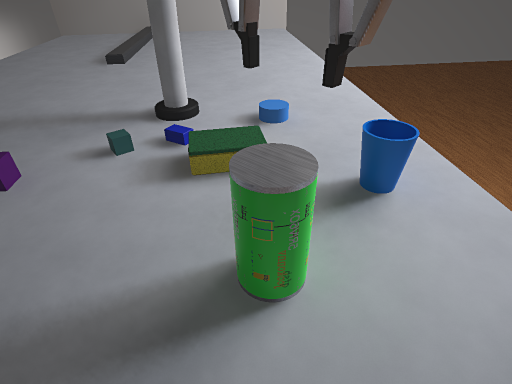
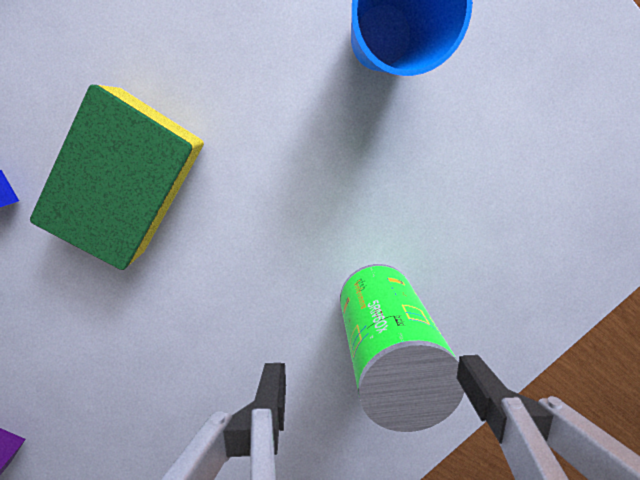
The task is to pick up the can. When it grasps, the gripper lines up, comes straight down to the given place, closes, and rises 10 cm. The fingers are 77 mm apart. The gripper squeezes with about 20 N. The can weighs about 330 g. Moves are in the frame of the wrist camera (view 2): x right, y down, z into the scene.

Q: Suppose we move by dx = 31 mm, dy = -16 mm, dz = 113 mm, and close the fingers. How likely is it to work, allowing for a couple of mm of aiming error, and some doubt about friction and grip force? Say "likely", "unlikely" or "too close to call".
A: unlikely

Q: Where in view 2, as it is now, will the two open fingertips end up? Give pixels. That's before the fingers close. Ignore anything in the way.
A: (341, 297) and (443, 294)

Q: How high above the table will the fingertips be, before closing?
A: 58 mm

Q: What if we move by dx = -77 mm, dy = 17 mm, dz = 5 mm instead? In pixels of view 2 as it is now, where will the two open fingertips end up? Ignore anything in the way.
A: (116, 407) and (286, 400)

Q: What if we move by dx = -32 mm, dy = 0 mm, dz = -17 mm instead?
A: (201, 390) and (394, 381)

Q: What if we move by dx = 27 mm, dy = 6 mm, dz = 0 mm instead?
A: (347, 388) and (518, 380)

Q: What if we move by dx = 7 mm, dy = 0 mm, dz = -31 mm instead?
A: (297, 404) and (507, 395)
